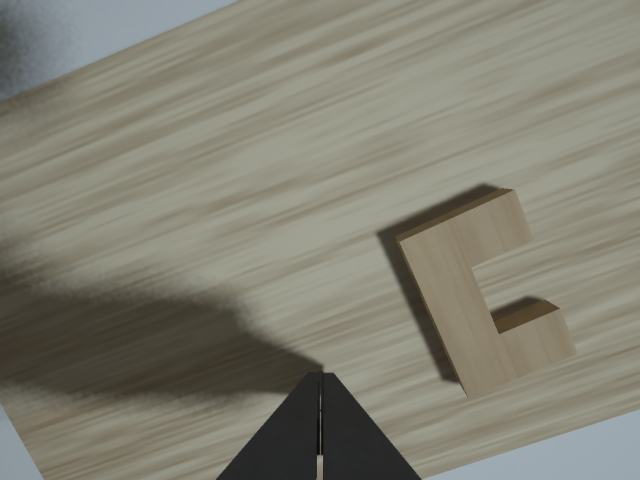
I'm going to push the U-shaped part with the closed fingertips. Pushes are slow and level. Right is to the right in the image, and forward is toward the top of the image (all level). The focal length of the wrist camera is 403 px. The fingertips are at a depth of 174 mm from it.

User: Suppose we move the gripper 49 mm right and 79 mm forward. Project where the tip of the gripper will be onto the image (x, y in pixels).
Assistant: [445, 202]

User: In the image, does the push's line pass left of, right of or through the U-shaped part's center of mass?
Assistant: Left of it

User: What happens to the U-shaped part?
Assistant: It slides, and turns clockwise by about 30° (seen from above).

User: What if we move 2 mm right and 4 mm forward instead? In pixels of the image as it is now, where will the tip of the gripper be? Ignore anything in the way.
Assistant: [325, 377]

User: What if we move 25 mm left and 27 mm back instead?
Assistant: [264, 441]
